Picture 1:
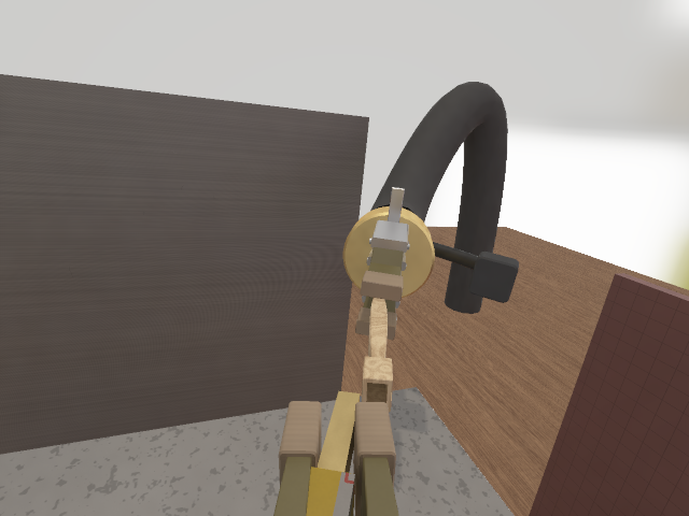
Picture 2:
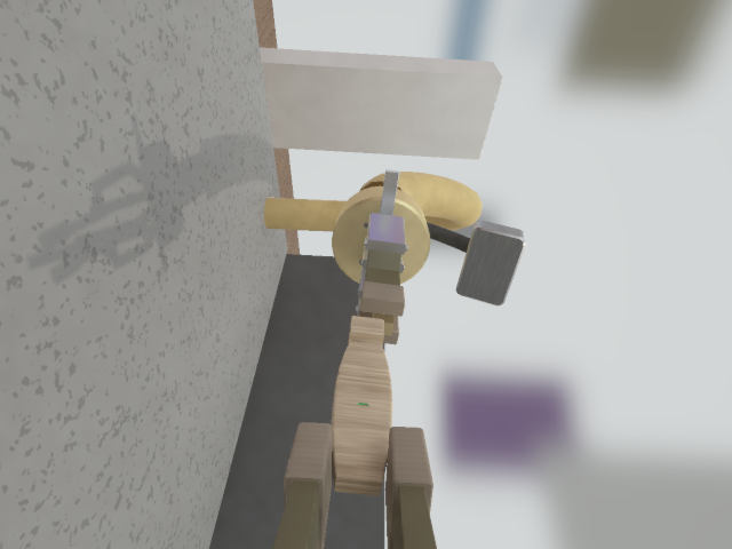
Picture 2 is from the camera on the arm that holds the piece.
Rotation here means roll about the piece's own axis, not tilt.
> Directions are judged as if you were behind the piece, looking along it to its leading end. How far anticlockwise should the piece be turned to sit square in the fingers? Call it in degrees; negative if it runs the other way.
4
